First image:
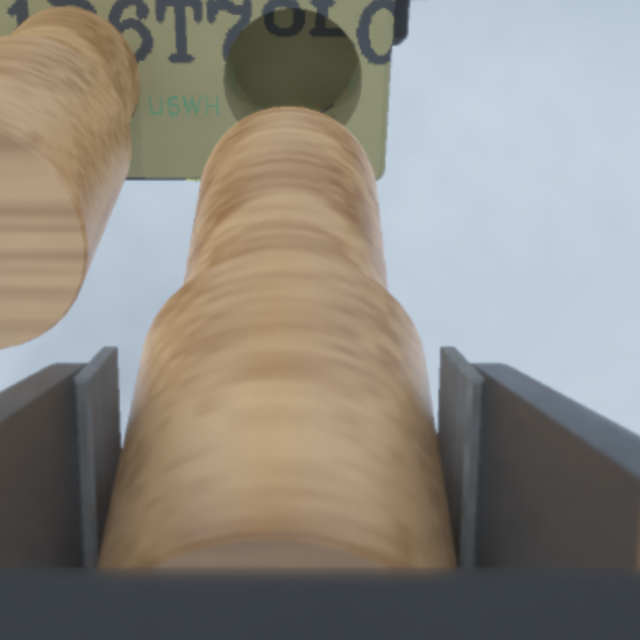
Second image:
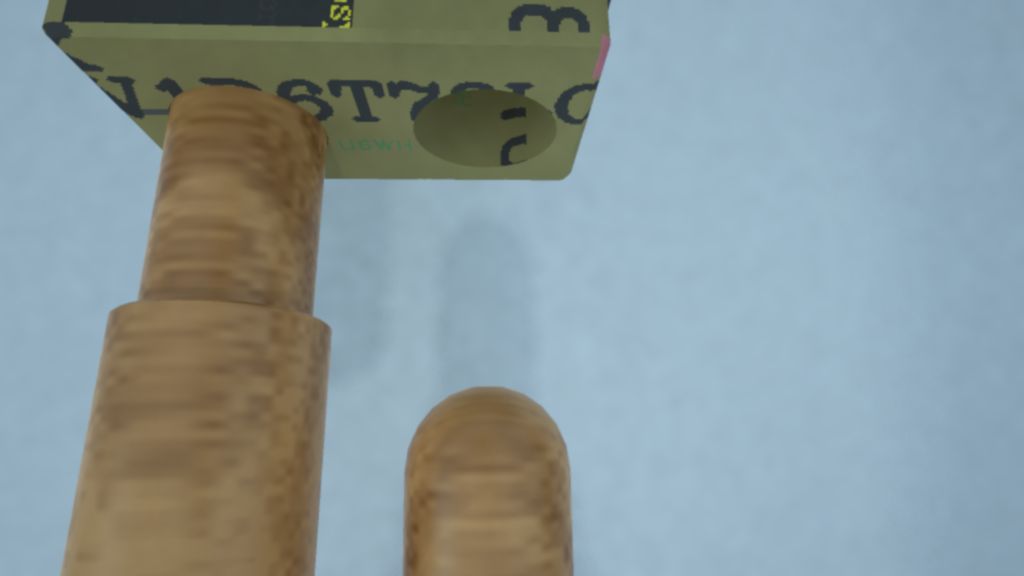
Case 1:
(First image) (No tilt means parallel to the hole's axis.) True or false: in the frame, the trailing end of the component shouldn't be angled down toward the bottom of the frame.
True

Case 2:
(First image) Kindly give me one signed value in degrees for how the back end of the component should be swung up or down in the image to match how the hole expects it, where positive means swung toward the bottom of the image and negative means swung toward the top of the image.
-6°

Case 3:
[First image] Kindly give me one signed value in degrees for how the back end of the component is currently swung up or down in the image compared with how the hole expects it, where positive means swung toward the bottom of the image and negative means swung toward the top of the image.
+6°
